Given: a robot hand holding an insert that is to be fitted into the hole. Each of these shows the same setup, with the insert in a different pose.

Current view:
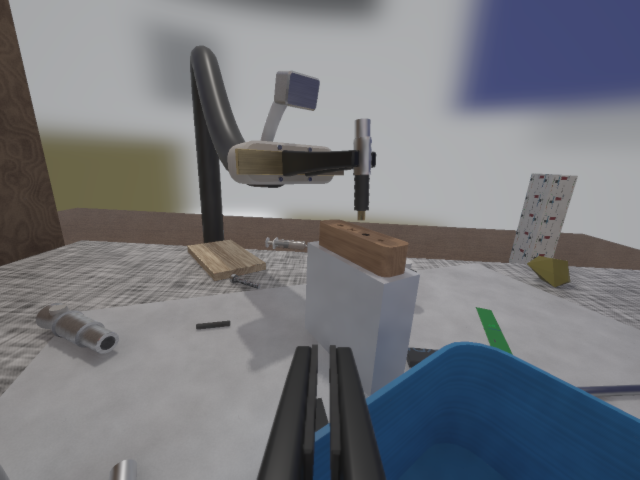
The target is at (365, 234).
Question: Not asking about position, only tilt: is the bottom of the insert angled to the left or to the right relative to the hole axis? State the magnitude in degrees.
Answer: 4 degrees right
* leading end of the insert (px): (361, 220)
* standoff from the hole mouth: 0.83 cm

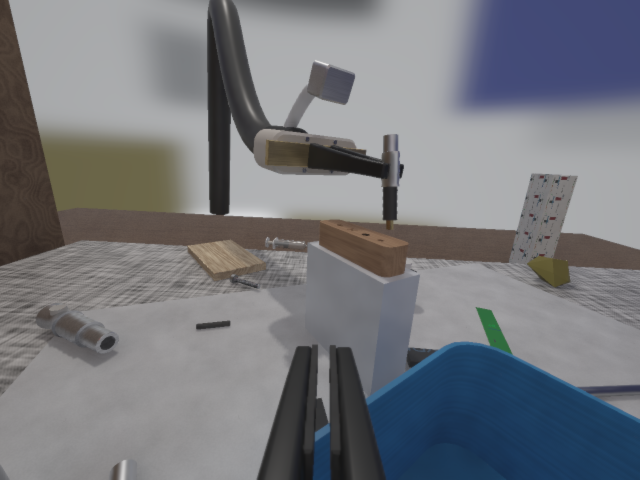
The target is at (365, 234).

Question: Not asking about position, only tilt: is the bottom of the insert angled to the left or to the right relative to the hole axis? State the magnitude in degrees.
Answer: 6 degrees right
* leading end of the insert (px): (389, 229)
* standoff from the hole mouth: 0.05 cm

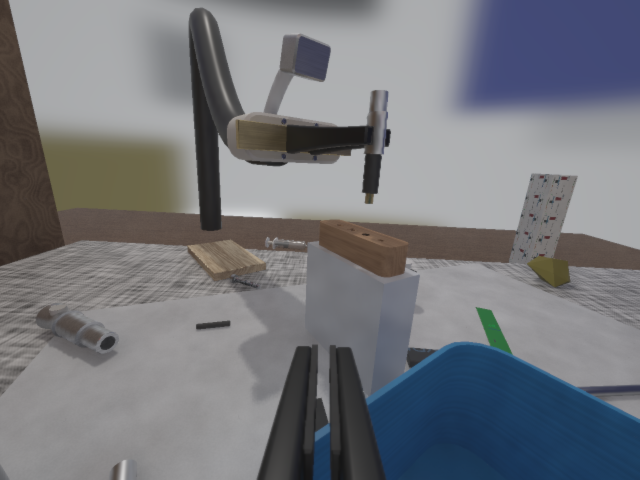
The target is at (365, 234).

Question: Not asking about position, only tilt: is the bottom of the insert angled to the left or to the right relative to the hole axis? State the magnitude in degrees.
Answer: 0 degrees
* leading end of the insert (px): (368, 203)
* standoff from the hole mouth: 2.24 cm

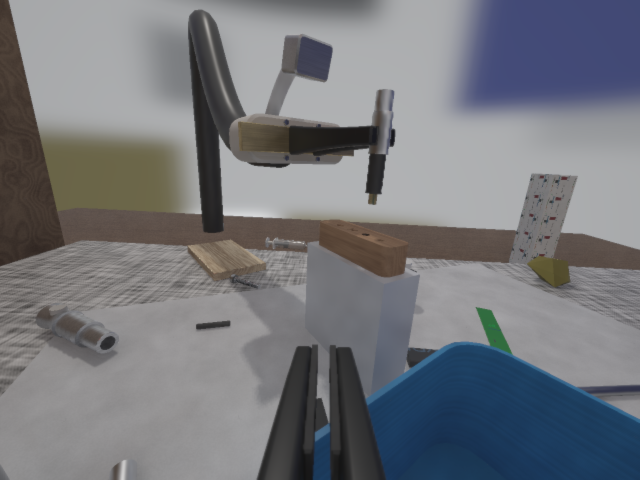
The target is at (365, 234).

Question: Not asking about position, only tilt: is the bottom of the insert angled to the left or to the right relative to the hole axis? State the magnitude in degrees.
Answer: 1 degree left
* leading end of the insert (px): (372, 204)
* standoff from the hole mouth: 2.24 cm
